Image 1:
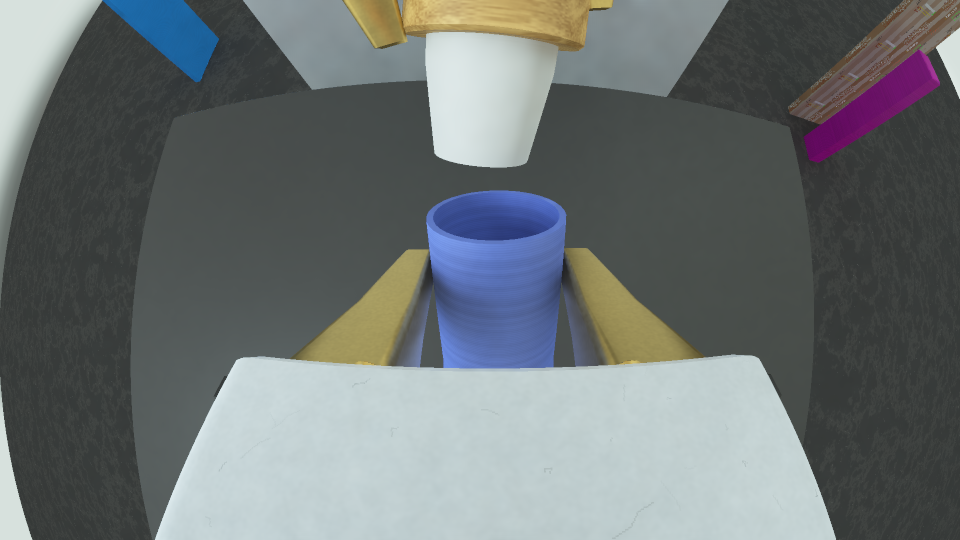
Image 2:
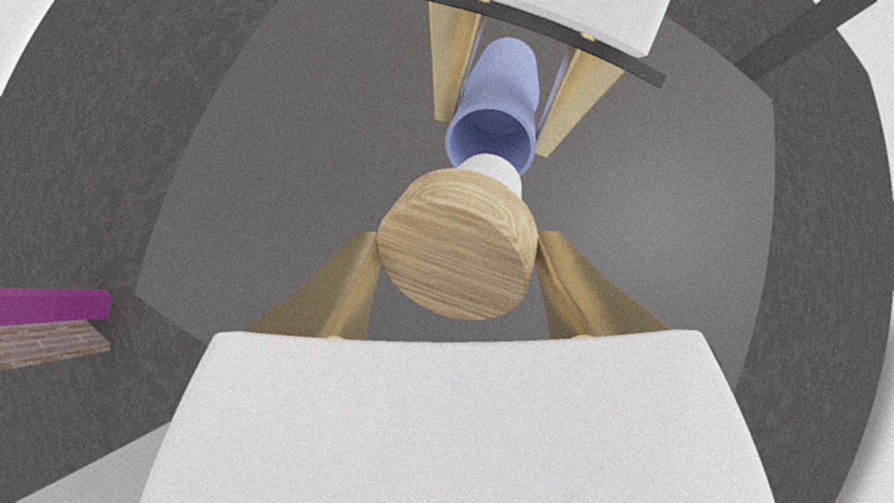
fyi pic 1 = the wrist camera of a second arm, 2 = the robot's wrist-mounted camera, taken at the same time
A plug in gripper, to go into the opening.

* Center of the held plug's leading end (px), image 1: (481, 154)
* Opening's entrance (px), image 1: (496, 212)
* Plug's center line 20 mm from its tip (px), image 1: (489, 71)
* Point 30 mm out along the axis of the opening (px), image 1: (492, 80)
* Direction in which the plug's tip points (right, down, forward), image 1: [-0.09, 0.85, 0.52]
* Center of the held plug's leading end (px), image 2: (488, 183)
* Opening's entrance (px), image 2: (489, 146)
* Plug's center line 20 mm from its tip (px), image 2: (473, 216)
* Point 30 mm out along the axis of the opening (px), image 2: (479, 192)
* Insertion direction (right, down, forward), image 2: [0.20, -0.68, 0.70]
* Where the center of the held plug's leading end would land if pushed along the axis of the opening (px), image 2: (492, 166)
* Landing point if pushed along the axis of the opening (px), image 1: (482, 201)
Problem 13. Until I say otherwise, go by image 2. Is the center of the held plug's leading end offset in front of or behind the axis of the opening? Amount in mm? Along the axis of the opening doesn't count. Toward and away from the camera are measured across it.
7.7 mm behind
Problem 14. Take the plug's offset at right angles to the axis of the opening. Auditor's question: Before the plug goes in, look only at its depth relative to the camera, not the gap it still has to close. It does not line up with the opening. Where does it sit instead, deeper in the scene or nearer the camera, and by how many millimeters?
Deeper in the scene, 7.7 mm
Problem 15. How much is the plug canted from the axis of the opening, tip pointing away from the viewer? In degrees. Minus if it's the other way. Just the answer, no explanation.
+1
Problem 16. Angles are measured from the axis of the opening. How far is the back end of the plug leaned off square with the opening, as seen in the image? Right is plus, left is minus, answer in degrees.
-7°
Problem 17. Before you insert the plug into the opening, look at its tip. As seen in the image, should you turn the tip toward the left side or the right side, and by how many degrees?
The left side, 7 degrees
